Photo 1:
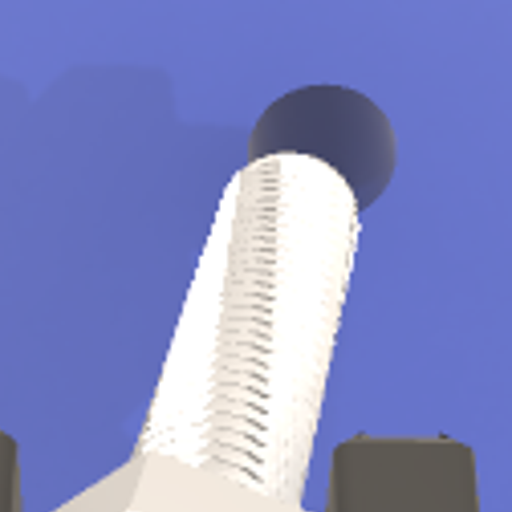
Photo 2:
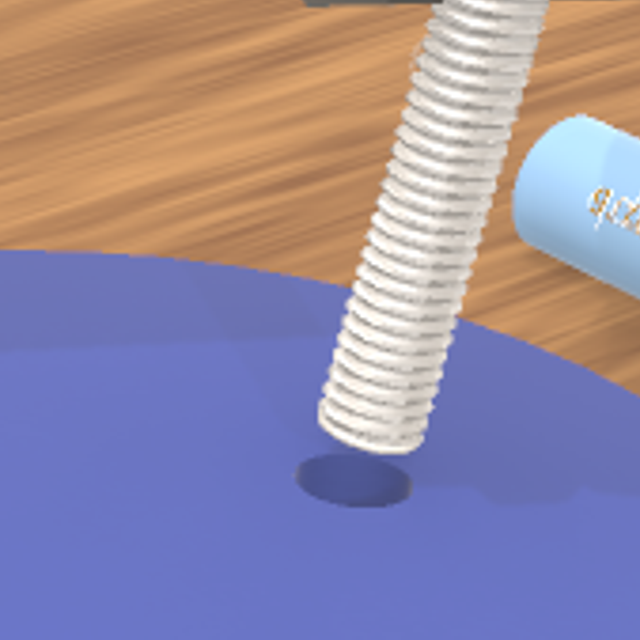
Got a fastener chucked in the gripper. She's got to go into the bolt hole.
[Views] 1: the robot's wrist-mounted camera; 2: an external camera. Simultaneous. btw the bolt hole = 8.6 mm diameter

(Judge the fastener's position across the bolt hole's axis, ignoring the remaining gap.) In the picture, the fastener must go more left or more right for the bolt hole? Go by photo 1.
More right

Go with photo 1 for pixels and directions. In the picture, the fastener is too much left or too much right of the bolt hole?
Too much left

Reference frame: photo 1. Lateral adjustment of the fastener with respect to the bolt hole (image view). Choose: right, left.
Right

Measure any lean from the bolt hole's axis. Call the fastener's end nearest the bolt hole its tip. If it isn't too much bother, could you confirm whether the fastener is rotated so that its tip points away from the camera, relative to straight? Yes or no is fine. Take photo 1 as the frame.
Yes

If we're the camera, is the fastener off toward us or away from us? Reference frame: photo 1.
away from us

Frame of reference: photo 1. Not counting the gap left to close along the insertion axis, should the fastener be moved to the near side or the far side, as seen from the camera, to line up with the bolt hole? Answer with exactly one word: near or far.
near

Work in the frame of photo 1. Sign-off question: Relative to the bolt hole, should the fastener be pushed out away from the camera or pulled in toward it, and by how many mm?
In toward the camera, 2 mm

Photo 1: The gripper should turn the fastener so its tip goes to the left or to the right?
So the tip goes to the left.
